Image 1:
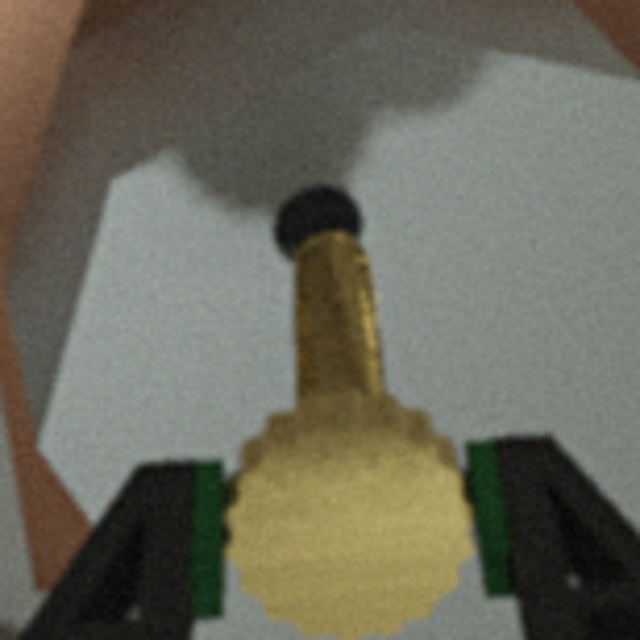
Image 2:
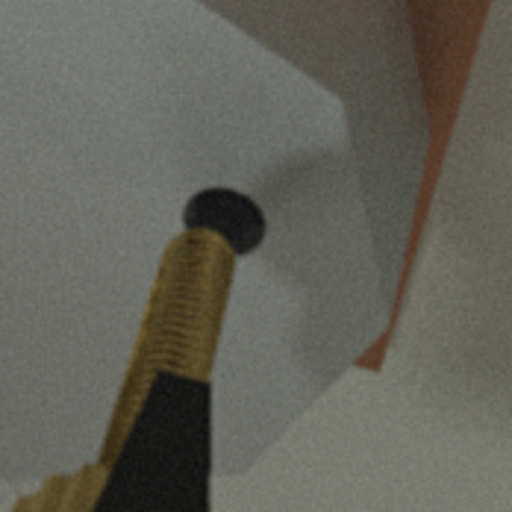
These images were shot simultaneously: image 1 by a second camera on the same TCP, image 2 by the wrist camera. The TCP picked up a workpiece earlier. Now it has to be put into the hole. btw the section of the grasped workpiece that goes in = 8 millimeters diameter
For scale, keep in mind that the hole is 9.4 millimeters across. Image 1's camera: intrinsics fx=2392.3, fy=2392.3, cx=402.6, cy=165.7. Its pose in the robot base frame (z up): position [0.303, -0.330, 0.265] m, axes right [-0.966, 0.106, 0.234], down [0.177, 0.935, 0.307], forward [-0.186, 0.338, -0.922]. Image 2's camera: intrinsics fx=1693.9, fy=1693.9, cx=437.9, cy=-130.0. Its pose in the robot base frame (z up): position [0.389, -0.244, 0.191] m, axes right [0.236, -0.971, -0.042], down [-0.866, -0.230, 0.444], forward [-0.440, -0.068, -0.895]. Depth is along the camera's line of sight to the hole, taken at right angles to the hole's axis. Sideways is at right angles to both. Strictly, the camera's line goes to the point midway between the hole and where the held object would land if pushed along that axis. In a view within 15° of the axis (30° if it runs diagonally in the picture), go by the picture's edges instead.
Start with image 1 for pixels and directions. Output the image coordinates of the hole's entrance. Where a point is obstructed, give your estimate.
(318, 228)
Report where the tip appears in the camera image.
(331, 268)
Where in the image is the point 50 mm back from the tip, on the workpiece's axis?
(348, 508)
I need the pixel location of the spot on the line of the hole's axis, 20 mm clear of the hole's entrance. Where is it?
(363, 314)
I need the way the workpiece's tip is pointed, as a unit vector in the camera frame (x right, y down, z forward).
[-0.05, -0.34, 0.94]
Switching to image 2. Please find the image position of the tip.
(199, 260)
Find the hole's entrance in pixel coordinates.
(224, 222)
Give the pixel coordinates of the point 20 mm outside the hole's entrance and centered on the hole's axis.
(177, 345)
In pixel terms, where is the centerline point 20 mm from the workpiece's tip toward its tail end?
(170, 366)
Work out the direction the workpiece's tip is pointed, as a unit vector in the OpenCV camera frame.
[0.00, -0.28, 0.96]
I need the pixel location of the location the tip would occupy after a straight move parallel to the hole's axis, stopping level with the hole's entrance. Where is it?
(215, 217)
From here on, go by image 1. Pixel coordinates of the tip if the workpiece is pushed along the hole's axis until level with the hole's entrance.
(316, 237)
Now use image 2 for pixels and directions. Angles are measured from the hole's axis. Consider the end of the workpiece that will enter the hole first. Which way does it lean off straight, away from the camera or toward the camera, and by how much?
Away from the camera, 11°
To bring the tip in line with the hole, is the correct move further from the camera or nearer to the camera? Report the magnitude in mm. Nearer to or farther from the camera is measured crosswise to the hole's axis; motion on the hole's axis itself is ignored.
further, 0.2 mm
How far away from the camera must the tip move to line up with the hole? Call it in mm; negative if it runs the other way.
0.2
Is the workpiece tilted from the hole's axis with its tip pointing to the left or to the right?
left
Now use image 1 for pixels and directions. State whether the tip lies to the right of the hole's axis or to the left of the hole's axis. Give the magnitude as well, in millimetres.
left, 0.6 mm
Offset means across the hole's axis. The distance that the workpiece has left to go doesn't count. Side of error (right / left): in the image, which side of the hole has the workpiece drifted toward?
Left
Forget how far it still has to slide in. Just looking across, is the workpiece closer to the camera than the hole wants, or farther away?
farther away
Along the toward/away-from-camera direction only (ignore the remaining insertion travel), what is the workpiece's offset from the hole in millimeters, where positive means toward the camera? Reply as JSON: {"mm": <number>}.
{"mm": -0.9}
